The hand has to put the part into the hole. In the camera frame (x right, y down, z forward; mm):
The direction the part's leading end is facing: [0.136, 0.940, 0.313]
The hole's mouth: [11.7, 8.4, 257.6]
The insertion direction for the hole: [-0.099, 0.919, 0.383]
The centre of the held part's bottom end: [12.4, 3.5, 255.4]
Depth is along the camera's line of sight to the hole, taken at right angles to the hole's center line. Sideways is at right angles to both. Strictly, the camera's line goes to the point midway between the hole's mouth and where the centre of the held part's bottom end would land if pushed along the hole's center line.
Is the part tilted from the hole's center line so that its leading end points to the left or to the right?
right
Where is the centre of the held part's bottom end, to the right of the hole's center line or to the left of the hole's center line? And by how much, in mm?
0 mm
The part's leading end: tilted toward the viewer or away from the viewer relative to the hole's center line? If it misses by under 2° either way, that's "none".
toward
